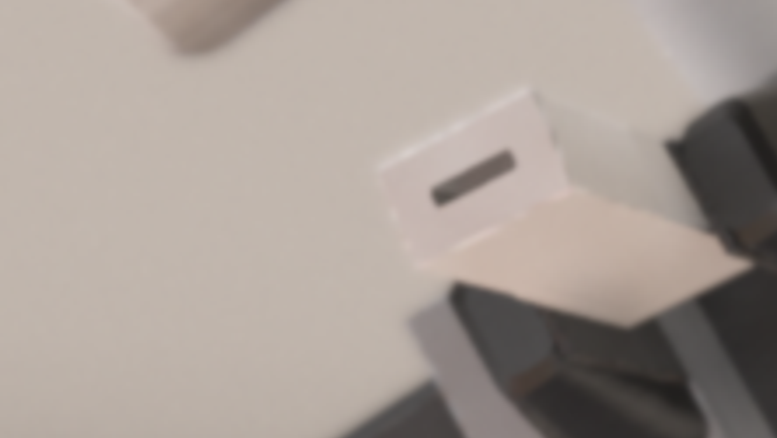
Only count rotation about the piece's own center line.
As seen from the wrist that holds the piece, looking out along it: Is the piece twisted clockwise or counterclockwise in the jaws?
Counterclockwise

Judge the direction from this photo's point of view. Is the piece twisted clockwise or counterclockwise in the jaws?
Clockwise

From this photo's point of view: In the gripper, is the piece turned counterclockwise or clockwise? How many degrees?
7° clockwise

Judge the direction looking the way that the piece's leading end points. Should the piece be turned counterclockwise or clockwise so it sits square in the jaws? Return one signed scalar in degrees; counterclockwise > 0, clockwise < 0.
-7
